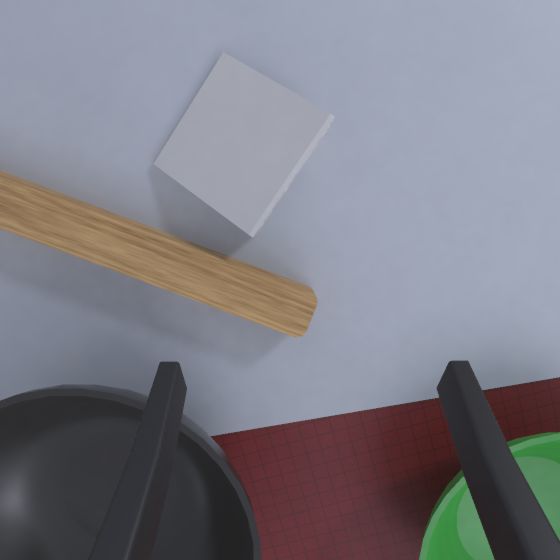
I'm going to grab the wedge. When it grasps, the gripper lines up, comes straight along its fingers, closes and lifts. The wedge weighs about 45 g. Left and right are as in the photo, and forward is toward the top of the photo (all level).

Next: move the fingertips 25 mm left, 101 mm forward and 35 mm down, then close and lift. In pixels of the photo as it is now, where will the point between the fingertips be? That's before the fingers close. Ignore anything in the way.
[242, 81]

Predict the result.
The fingers miss it, and close on air.
